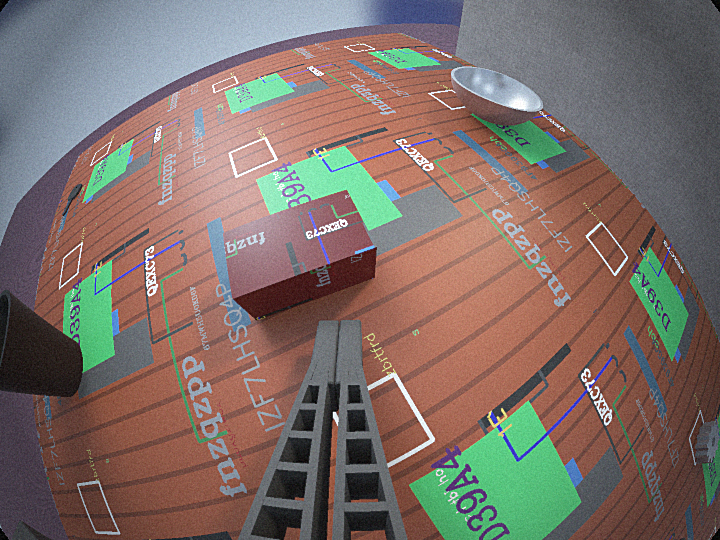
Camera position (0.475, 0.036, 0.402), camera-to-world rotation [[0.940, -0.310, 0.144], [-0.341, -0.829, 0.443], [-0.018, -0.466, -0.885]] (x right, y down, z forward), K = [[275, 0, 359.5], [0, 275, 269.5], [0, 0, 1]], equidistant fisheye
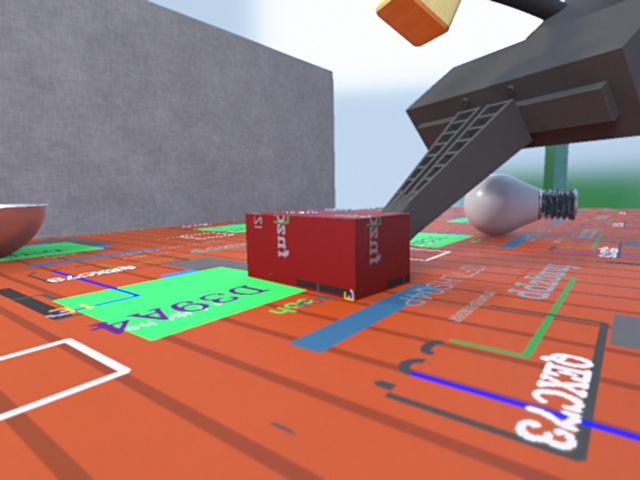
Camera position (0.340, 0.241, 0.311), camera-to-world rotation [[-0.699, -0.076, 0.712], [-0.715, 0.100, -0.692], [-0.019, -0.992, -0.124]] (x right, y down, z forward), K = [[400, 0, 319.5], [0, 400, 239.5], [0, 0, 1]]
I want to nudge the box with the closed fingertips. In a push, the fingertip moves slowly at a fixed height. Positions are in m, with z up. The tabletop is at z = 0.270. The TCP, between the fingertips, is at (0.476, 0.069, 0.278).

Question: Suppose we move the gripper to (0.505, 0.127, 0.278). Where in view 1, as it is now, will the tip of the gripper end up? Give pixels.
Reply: (357, 222)

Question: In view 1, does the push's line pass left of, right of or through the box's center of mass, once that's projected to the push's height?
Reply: Right of it

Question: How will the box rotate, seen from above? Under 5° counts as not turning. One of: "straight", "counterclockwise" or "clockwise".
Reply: counterclockwise
